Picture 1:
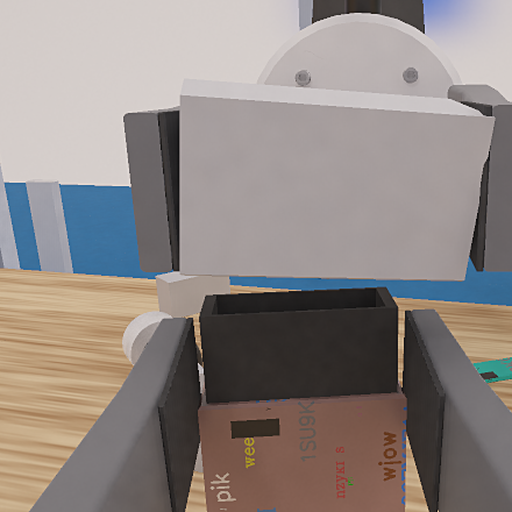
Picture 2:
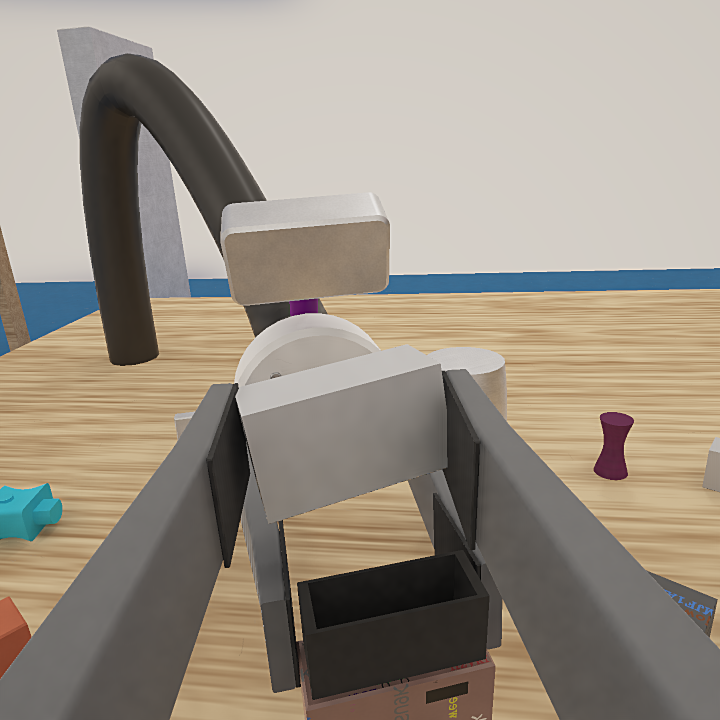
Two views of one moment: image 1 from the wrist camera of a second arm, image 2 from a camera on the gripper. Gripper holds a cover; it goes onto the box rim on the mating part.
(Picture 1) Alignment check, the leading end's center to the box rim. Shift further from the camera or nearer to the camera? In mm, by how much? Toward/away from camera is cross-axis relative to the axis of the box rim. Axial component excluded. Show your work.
Picture 1: leading end at (317, 256), box rim at (298, 300)
Picture 2: leading end at (352, 475), box rim at (390, 588)
Let g be the gap along the axis, d the offset away from picture 1's camera, and s the offset to the right in picture 1
s ≈ 3.7 mm
In picture 1 it looks 6.9 mm out along the axis: 0.95 g + 0.3 d = 6.9
In picture 2 it looks 24.0 mm out along the axis: 0.71 g - 0.69 d - 0.15 s = 24.0
Solving: g = 14.0 mm, d = -21.2 mm
Final answer: Further, 21.2 mm
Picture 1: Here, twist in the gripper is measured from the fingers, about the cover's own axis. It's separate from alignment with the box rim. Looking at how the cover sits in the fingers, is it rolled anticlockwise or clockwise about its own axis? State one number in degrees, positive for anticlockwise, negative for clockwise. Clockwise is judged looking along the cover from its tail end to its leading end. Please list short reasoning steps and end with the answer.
Across its leading end, its midline runs from (181, 252) to (443, 260)
Square in the fingers, that would run from (186, 241) to (450, 271)
So it's rolled about 14° anticlockwise
Final answer: 14
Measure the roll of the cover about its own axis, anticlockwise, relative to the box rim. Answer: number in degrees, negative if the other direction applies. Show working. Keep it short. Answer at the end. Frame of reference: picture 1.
Across its leading end, its midline runs from (181, 252) to (443, 260)
Matched to the box rim, that would run from (182, 248) to (447, 264)
So it's rolled about 5° anticlockwise
Final answer: 5
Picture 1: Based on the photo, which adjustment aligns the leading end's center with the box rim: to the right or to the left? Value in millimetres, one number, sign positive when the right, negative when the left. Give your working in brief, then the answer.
Leading end at (317, 256), box rim at (298, 300)
Gap along the axis ≈ 14.0 mm
Pushed straight on, it lands at (320, 339)
Its miss has a component of 20.5 px to the right
Scale that way ≈ 5.56 px/mm
Offset = 20.5 / 5.56 = 3.7 mm
Final answer: -3.7
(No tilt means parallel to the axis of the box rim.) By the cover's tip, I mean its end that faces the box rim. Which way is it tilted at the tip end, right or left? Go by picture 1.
left
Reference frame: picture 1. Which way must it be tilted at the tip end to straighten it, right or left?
right
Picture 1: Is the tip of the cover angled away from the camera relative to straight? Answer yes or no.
yes
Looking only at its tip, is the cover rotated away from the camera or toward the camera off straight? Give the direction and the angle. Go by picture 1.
Away from the camera, 6°
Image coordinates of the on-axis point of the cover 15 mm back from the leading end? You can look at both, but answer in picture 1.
(326, 162)
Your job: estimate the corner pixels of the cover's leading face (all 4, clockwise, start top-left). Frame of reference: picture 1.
(183, 233), (426, 241), (464, 282), (179, 276)
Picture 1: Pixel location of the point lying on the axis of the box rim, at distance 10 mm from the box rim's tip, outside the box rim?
(296, 251)
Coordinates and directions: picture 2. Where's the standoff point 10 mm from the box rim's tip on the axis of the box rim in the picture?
(389, 550)
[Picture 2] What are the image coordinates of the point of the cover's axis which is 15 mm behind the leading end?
(341, 415)
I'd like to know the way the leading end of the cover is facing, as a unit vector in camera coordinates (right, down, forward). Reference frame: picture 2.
[0.17, 0.94, 0.30]
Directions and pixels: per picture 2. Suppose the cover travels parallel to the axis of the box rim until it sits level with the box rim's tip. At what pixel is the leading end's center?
(355, 525)
